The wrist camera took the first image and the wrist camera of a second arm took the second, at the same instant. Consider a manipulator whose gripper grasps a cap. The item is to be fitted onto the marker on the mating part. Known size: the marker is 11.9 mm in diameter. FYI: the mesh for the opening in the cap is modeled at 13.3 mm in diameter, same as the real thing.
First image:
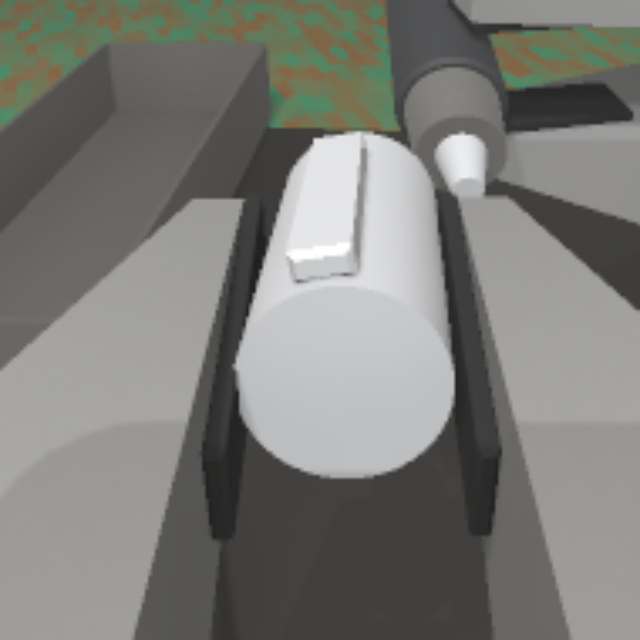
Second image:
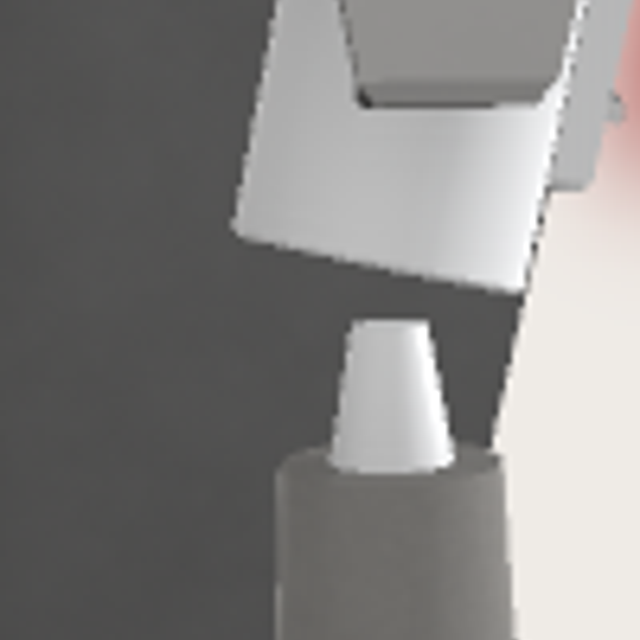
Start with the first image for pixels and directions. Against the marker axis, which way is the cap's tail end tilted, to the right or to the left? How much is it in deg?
1° left
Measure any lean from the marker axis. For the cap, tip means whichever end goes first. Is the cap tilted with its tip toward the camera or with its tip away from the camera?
It's tilted 13° with its tip away from the camera.
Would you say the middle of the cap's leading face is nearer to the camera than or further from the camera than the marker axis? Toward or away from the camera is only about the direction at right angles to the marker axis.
nearer
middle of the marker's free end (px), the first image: (467, 191)
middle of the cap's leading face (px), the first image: (359, 202)
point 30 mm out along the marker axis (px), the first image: (515, 432)
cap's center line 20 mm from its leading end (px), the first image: (350, 307)
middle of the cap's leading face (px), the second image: (377, 264)
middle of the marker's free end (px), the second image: (389, 324)
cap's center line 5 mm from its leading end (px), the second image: (396, 173)
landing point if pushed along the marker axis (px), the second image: (378, 300)
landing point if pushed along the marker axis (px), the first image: (359, 191)
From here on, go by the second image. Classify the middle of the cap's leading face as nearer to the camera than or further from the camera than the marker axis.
further
